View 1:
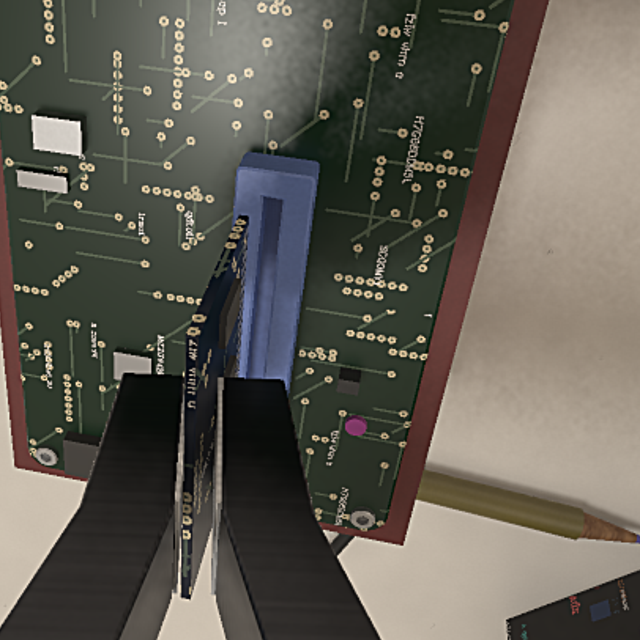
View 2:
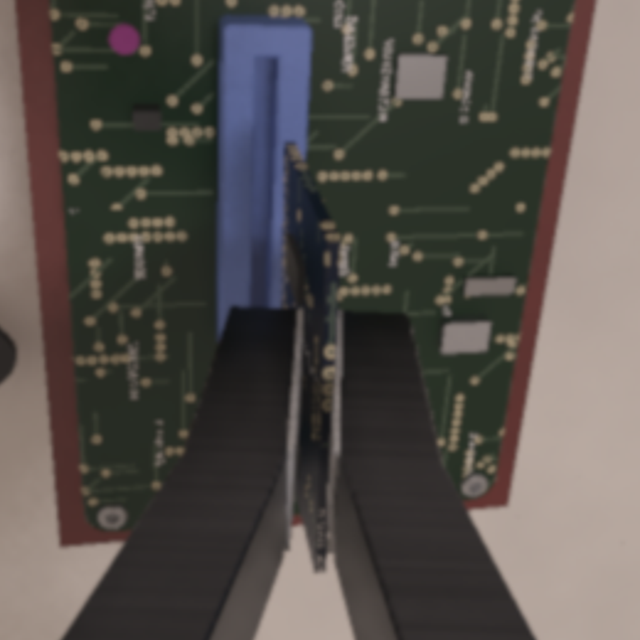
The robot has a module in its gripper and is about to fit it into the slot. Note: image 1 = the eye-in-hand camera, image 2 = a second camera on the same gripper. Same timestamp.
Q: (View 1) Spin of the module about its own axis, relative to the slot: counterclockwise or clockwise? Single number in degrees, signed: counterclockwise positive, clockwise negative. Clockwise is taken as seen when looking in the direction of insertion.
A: 1

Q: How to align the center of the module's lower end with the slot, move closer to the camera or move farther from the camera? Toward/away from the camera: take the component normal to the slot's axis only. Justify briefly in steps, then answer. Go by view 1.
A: View 1: leading end at (236, 344), slot at (260, 320)
View 2: leading end at (286, 292), slot at (263, 208)
Let g be the gap along the axis, d the offset away from view 1's camera, and s the offset to the right in view 1
s ≈ -2.6 mm
In view 1 it looks 5.2 mm out along the axis: 0.56 g + 0.83 d + 0.01 s = 5.2
In view 2 it looks 13.2 mm out along the axis: 0.41 g - 0.8 d - 0.43 s = 13.2
Solving: g = 18.0 mm, d = -5.9 mm
So: farther

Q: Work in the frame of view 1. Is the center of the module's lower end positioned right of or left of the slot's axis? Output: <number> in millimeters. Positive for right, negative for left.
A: -2.6

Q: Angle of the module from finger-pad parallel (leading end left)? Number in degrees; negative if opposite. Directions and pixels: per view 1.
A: -12

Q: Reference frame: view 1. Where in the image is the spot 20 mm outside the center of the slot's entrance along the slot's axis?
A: (239, 383)

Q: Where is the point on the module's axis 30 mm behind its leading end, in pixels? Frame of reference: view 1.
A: (194, 465)

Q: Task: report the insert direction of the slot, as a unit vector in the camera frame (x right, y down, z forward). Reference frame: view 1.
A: [0.21, -0.54, 0.82]

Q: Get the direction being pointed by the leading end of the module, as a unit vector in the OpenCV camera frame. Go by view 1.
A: [0.21, -0.54, 0.82]

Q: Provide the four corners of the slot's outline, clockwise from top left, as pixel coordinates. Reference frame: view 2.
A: (256, 58), (278, 58), (268, 339), (249, 340)

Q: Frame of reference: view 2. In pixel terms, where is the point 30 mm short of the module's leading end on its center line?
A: (321, 405)

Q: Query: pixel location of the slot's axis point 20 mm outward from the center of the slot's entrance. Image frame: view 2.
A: (280, 262)

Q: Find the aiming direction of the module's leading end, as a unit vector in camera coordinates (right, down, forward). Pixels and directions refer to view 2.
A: [-0.20, -0.43, 0.88]

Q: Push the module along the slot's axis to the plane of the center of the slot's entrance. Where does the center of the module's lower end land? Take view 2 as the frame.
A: (270, 242)

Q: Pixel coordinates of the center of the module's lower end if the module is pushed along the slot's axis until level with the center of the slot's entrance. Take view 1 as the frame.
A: (255, 290)
